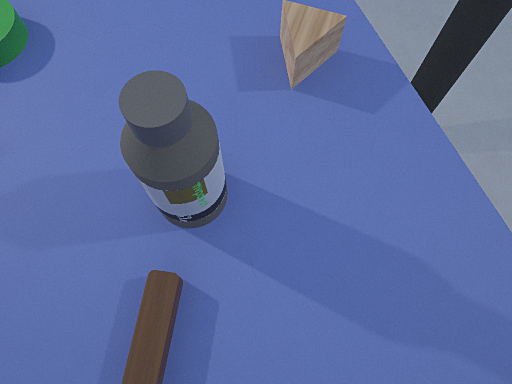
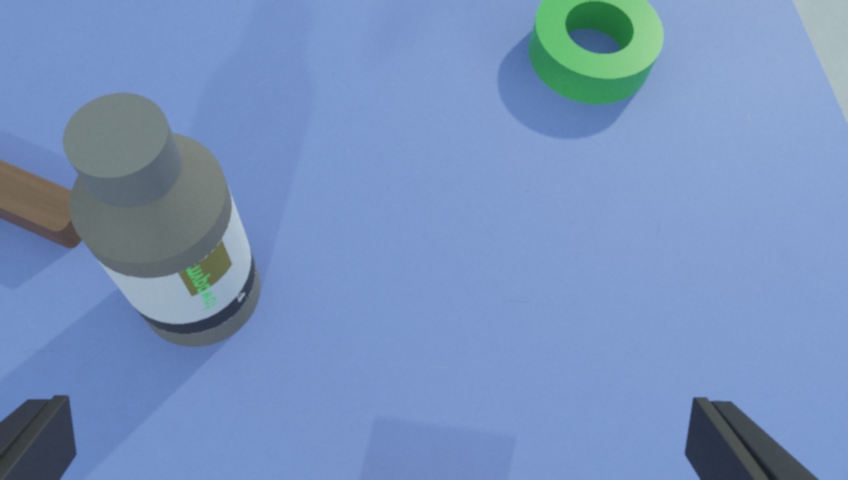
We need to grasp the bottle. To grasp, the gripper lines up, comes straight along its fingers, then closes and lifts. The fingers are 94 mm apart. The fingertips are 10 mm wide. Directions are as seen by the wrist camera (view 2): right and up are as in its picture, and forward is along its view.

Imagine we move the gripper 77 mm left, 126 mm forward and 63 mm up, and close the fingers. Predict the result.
It's held firmly, and lifts cleanly.

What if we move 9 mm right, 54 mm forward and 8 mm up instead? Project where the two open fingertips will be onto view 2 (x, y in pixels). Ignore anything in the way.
[228, 331] and [647, 334]

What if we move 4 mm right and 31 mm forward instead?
[168, 385] and [654, 387]

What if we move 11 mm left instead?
[1, 424] and [616, 425]

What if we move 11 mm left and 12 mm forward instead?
[41, 407] and [601, 408]

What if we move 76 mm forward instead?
[212, 351] and [585, 353]
